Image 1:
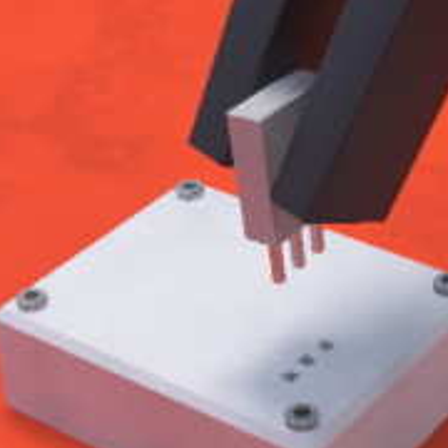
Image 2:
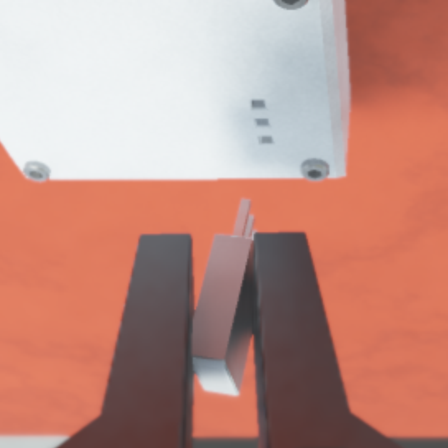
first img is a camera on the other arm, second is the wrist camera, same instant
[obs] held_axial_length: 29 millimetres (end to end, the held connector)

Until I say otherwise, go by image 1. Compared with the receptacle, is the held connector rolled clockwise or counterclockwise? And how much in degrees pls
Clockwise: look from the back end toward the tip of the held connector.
2 degrees clockwise
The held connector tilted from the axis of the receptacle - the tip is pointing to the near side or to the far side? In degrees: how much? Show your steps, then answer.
If it were straight, the held connector would be seen about 57° from end-on
It's seen about 59° from end-on
Its back end leans 59 - 57 = 2° to the far side, so its tip points to the near side
Answer: 2 degrees to the near side
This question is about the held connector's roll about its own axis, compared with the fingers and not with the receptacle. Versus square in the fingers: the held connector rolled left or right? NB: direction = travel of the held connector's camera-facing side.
Right
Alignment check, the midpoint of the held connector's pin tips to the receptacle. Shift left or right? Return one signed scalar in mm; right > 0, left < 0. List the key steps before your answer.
Tip at x=299, y=266, receptacle at x=308, y=359
Gap along the axis ≈ 19.0 mm
Pushed straight in, it lands at x=301, y=363
Its miss has a component of 6.6 px left
Scale that way ≈ 6.06 px/mm
Offset = 6.6 / 6.06 = 1.1 mm
Answer: 1.1
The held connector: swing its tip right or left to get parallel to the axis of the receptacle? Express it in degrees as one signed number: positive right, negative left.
-5
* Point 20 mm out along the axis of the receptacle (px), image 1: x=306, y=257
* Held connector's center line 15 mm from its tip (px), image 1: x=288, y=180
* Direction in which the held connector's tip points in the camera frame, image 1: [0.12, 0.78, 0.62]
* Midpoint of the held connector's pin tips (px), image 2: x=250, y=217
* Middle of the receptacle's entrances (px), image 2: x=262, y=123
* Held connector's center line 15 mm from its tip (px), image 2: x=231, y=295
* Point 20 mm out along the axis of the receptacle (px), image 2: x=250, y=218
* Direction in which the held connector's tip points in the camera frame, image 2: [0.22, -0.88, 0.42]
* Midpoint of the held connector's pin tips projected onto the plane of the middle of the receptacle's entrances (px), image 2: x=261, y=128
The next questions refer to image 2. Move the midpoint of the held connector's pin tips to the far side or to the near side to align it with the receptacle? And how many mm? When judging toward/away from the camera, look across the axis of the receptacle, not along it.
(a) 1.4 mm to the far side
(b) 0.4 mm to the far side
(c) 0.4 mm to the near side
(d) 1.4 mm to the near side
d
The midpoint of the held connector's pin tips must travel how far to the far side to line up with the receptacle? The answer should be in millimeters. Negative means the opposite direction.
-1.4
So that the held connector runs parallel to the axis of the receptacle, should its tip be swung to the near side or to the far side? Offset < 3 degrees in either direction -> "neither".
neither
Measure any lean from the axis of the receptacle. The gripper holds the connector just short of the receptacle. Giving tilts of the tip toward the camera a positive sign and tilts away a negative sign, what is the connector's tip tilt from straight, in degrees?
+2°
